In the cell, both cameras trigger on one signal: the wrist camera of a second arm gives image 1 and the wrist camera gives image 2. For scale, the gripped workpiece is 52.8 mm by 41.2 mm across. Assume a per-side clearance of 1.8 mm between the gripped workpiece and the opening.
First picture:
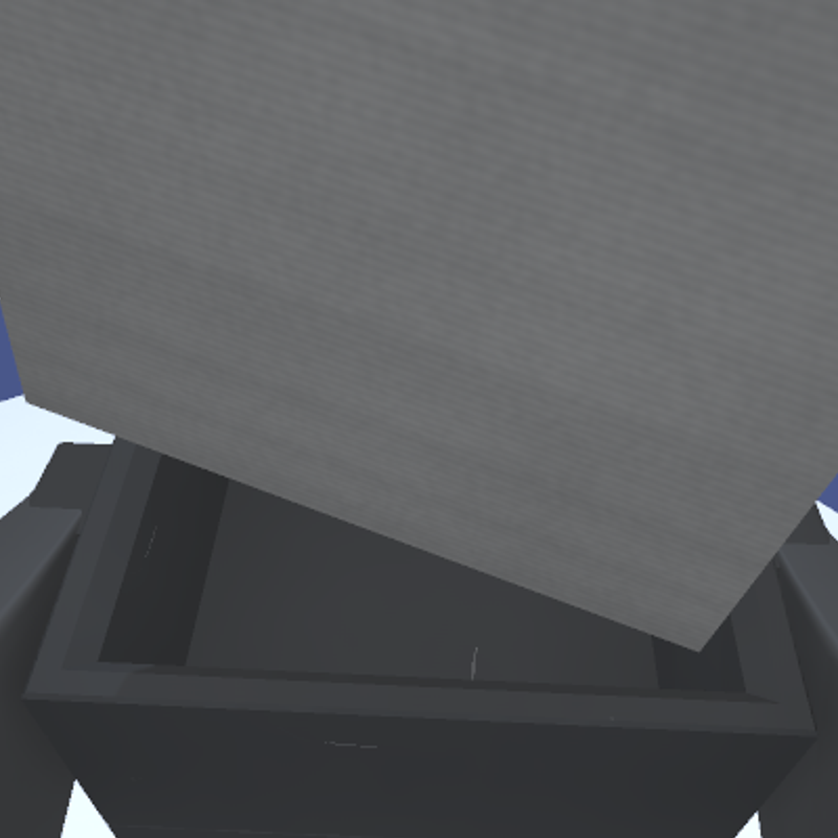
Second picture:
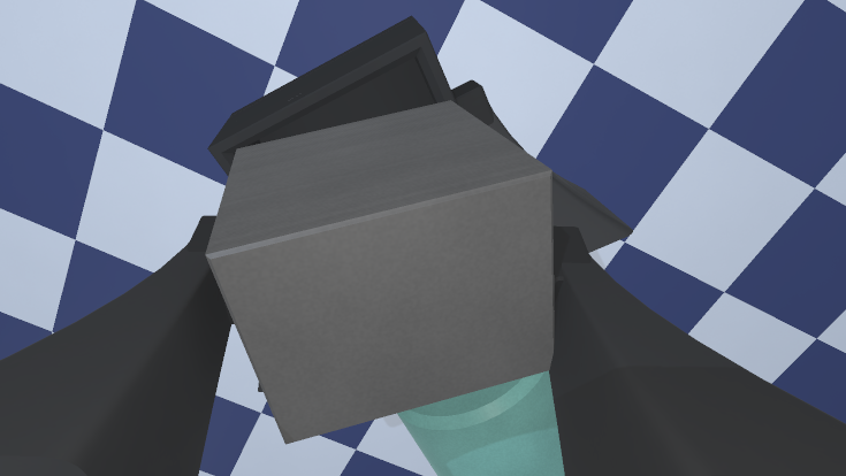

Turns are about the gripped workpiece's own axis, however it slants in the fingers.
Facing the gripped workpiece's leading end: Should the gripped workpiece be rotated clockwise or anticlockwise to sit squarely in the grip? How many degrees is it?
anticlockwise, 12 degrees
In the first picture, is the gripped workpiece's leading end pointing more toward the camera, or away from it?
away
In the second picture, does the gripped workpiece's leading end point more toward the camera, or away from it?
away
